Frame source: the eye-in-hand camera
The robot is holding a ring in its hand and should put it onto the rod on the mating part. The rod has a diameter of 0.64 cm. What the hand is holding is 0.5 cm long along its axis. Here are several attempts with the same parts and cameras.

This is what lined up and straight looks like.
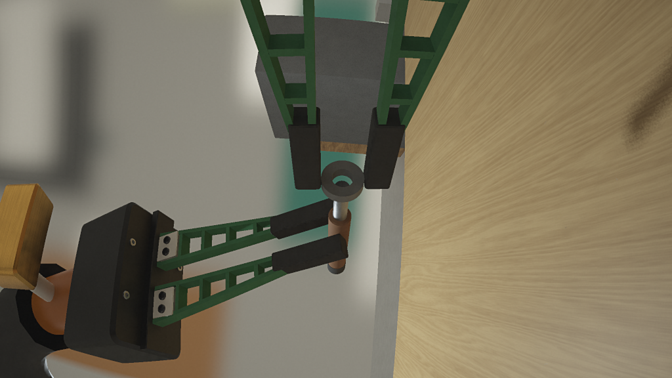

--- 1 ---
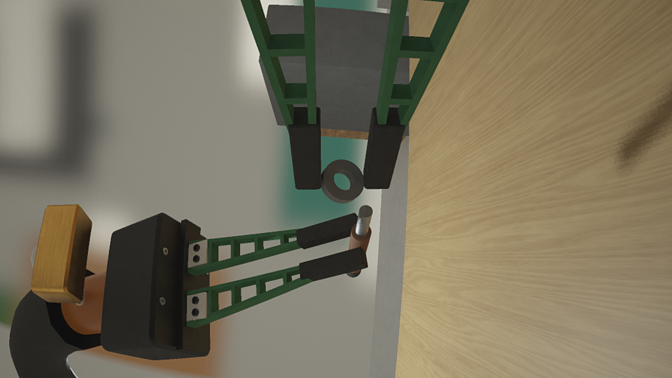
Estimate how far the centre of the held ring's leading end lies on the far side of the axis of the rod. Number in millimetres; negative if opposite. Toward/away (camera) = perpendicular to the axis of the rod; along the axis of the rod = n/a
-2.6
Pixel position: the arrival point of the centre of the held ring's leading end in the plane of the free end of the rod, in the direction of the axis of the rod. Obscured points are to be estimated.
[338, 212]
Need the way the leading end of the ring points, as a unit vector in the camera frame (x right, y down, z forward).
[-0.33, 0.31, 0.89]

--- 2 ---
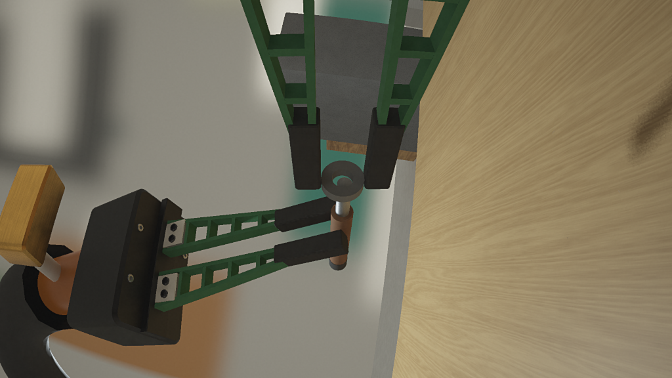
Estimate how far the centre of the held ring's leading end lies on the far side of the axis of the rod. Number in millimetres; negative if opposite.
-3.5
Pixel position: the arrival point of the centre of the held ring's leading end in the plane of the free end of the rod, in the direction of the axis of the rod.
[341, 190]
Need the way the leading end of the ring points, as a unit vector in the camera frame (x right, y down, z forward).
[-0.03, 0.53, 0.85]

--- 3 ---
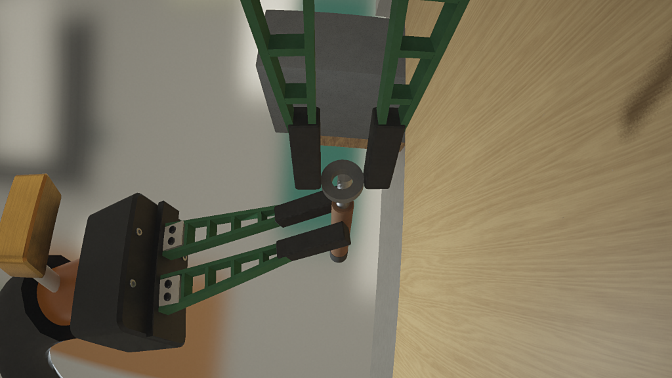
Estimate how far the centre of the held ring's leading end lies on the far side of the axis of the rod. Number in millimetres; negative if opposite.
-6.8
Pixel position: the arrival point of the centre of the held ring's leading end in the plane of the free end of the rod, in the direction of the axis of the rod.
[342, 188]
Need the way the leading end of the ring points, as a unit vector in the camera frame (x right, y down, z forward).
[0.04, 0.38, 0.92]

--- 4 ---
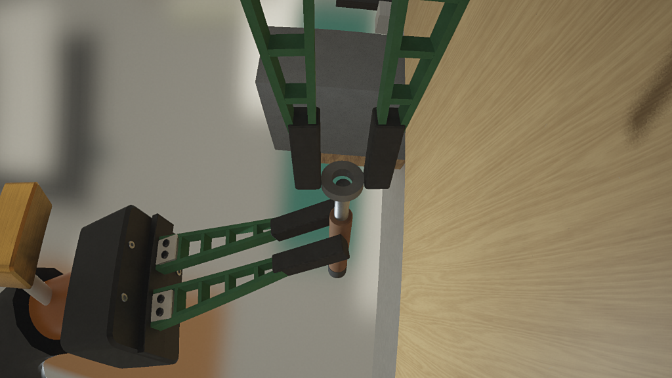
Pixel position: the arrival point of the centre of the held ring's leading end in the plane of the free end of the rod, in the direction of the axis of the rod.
[342, 185]
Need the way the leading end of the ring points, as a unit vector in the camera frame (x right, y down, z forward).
[-0.02, 0.56, 0.83]
